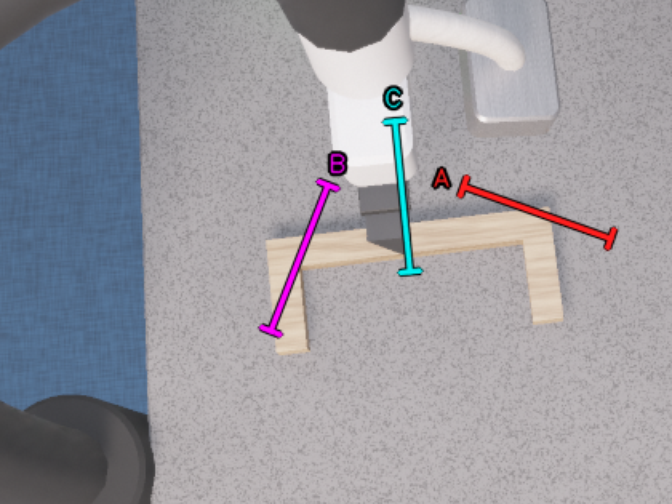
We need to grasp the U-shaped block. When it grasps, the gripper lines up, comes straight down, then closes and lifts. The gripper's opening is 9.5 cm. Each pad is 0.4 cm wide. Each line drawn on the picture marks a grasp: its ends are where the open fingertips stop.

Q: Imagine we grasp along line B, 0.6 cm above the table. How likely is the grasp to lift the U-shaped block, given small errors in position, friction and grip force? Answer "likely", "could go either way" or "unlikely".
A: unlikely
